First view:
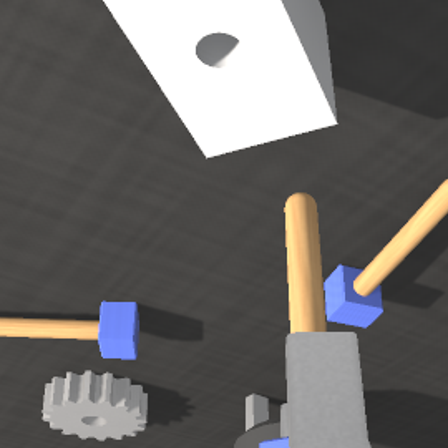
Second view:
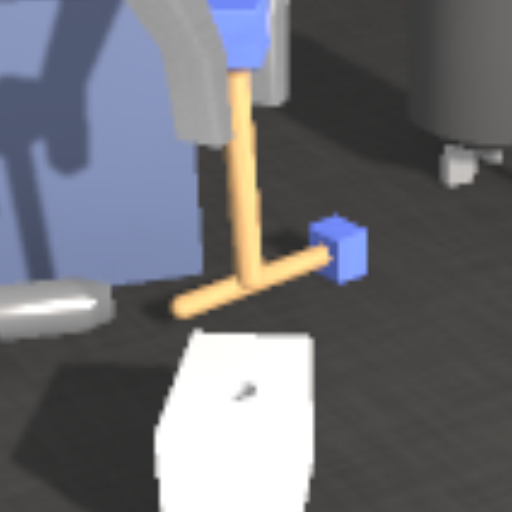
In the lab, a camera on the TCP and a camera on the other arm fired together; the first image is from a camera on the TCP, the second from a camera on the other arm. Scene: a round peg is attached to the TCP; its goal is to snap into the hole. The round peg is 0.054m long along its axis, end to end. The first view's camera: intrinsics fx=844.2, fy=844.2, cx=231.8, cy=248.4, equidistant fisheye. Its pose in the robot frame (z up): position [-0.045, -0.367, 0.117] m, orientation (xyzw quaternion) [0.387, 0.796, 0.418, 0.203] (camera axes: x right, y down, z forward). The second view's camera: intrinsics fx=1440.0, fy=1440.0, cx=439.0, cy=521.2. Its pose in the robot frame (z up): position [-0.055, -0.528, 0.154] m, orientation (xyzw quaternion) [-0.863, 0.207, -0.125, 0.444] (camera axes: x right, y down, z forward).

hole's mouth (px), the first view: (219, 50)
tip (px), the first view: (300, 196)
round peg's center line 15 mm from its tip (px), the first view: (304, 270)
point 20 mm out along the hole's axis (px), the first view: (217, 156)
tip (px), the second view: (250, 288)
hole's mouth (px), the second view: (236, 390)
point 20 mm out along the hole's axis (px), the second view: (230, 286)
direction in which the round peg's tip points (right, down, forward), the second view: [-0.01, 0.79, 0.61]
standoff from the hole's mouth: 4.7 mm
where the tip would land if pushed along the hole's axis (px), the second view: (251, 310)
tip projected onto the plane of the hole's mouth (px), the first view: (298, 174)
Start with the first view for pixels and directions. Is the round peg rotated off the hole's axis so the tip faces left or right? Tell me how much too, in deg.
0 degrees
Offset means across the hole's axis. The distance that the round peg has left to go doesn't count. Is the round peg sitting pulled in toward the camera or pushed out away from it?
Pushed out away from the camera, 28.2 mm.
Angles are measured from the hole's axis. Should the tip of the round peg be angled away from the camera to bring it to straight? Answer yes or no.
no
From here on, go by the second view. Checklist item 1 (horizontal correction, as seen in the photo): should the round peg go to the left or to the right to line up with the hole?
Left
